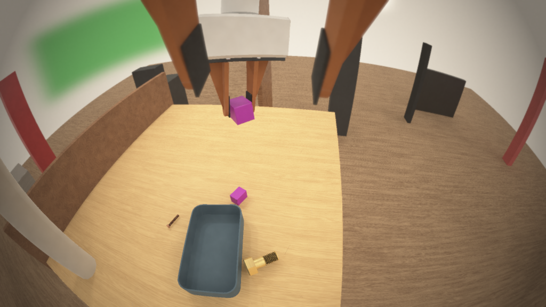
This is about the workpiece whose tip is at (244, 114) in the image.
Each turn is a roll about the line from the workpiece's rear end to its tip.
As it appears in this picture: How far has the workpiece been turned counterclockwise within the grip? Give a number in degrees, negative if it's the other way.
10.8

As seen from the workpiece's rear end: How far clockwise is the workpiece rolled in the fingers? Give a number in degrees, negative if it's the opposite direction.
10.8

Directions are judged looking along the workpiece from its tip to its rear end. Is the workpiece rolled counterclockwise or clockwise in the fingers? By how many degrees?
10.8° counterclockwise

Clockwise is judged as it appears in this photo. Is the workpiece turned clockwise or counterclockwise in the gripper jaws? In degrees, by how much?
10.8° counterclockwise
